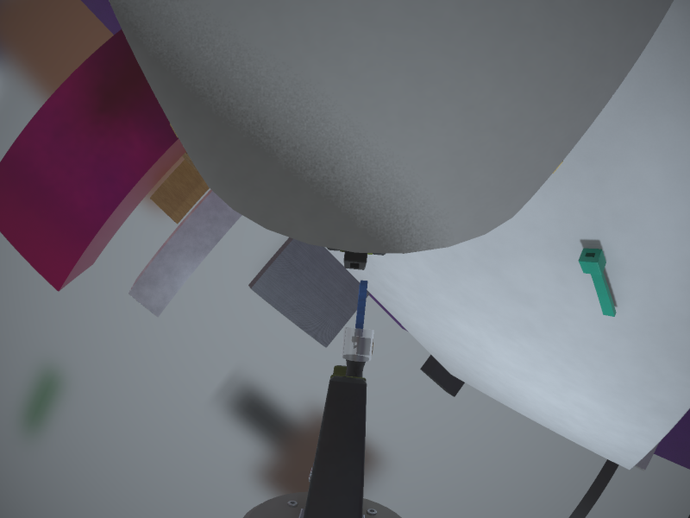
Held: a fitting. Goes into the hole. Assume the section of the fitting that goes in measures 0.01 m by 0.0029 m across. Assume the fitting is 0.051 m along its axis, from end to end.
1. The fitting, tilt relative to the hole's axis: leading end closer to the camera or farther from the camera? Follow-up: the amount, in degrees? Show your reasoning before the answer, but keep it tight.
If it were straight, the fitting would be seen about 82° from end-on
It's seen about 82° from end-on
Its tail end leans 82 - 82 = 0°
So: 0 deg
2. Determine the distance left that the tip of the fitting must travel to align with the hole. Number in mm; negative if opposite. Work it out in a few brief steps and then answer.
Leading end at (363, 282), hole at (354, 265)
Gap along the axis ≈ 6.0 mm
Pushed straight in, it lands at (364, 267)
Its miss has a component of 10.3 px right
Scale that way ≈ 2.49 px/mm
Offset = 10.3 / 2.49 = 4.1 mm
So: 4.1
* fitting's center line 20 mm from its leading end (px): (358, 332)
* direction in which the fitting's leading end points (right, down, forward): [0.10, -0.97, 0.21]
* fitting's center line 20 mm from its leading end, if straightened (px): (358, 332)
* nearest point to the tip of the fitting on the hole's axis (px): (353, 280)
